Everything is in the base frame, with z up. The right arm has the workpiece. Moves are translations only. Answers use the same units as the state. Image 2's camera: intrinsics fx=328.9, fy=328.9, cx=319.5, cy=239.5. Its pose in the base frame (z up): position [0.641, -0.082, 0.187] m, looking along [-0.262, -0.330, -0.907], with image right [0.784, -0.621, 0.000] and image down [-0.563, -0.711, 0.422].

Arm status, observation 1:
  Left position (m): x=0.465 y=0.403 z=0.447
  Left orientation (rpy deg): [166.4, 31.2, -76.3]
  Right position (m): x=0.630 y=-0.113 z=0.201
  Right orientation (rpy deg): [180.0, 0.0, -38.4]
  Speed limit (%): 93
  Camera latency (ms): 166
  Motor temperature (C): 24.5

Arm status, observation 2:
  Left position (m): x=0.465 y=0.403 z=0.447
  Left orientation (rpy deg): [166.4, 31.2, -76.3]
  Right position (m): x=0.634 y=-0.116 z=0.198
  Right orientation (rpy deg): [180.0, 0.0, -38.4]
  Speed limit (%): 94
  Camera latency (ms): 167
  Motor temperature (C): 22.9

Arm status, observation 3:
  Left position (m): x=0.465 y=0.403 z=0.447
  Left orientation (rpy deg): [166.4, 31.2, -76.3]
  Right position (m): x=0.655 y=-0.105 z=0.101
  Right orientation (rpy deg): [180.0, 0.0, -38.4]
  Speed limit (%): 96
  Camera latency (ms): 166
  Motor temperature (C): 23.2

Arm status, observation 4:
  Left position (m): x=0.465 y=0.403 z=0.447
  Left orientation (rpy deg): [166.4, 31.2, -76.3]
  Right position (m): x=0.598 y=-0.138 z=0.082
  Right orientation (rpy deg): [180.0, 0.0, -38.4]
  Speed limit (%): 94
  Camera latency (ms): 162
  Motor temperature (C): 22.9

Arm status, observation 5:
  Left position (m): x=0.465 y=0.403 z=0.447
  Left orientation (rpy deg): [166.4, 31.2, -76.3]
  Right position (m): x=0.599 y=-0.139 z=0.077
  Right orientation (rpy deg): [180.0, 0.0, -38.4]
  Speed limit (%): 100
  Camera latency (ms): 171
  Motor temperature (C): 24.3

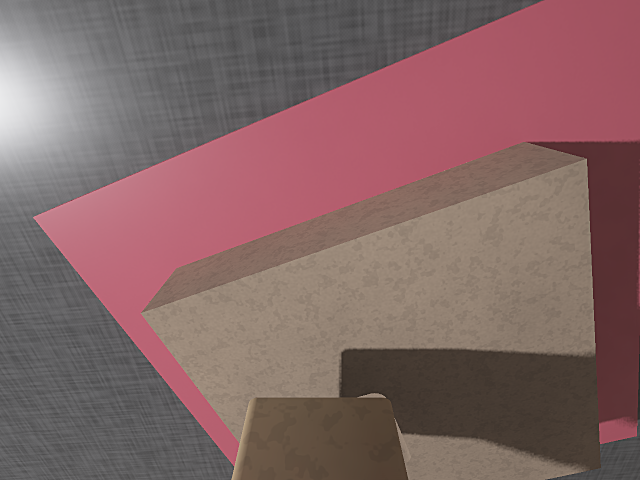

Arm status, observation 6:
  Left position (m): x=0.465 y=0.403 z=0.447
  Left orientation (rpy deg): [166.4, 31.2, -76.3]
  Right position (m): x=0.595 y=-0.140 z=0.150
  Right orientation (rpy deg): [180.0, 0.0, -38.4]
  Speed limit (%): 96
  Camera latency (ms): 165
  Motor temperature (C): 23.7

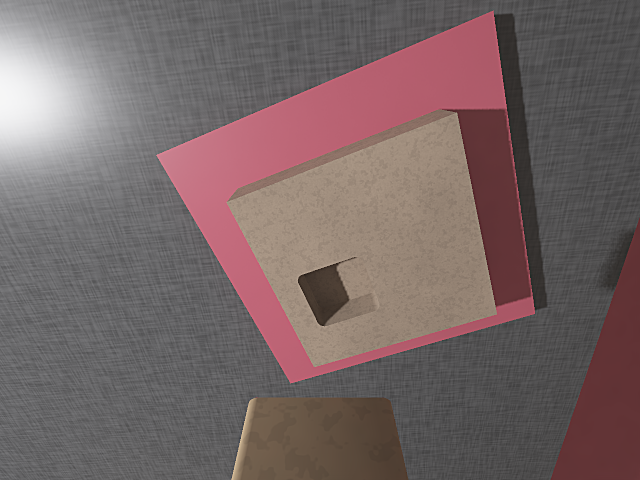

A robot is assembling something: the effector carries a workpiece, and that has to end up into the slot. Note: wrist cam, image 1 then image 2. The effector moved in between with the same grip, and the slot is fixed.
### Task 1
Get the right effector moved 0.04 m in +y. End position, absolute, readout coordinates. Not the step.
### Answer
x=0.595 y=-0.100 z=0.150
